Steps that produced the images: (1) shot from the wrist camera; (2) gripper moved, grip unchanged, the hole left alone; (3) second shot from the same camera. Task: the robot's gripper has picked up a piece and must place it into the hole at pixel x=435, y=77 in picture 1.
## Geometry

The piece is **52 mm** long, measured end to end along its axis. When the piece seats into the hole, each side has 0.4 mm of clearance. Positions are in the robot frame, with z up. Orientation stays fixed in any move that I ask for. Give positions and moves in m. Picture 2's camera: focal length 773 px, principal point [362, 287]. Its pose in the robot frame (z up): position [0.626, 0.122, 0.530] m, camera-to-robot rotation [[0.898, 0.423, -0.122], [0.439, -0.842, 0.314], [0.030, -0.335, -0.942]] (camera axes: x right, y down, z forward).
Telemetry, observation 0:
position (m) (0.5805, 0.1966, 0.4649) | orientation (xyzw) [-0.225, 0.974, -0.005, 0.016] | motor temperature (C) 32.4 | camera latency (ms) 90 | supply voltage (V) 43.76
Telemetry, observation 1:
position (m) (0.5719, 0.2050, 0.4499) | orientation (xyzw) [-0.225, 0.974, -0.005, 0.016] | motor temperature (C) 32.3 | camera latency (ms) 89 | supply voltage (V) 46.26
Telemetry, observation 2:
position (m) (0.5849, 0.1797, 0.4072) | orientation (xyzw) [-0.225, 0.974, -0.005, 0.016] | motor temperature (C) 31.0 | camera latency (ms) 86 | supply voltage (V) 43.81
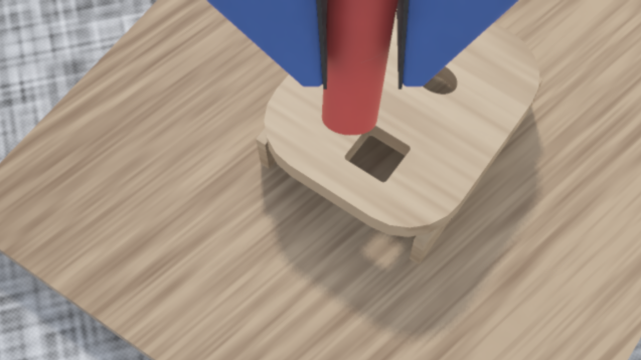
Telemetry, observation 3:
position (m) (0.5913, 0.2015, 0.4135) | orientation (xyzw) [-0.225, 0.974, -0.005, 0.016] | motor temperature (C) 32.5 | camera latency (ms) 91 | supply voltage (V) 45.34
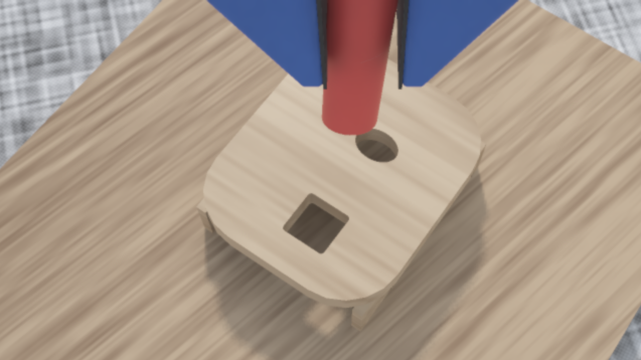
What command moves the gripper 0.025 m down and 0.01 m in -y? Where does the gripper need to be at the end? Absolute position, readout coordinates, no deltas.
(0.5913, 0.1915, 0.3885)
